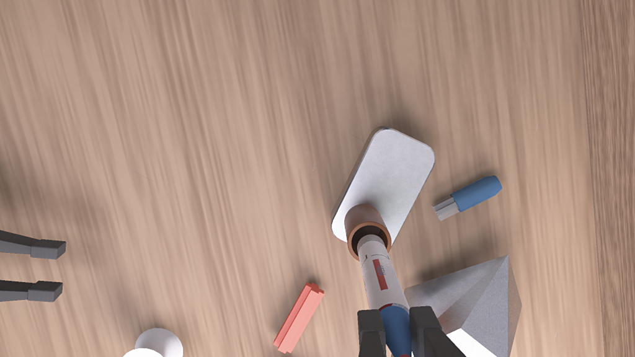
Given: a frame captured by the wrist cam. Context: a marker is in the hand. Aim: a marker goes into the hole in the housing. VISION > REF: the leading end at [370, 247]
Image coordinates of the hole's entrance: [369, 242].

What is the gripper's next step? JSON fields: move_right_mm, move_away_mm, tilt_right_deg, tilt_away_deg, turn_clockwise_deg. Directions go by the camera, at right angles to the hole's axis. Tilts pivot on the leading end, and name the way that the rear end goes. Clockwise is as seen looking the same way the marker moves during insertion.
{"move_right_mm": 0.1, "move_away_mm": 0.0, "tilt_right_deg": 0, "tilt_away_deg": 0, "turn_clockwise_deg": 0}

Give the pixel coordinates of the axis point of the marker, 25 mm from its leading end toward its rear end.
[375, 262]

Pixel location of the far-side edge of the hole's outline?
[374, 259]

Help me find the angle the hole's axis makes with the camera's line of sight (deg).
18

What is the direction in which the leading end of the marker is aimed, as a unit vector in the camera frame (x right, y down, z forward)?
[0.02, -0.18, 0.98]

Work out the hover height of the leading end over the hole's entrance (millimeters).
8

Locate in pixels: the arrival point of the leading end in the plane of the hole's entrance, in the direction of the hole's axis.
[369, 242]

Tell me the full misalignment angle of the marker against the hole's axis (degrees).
0
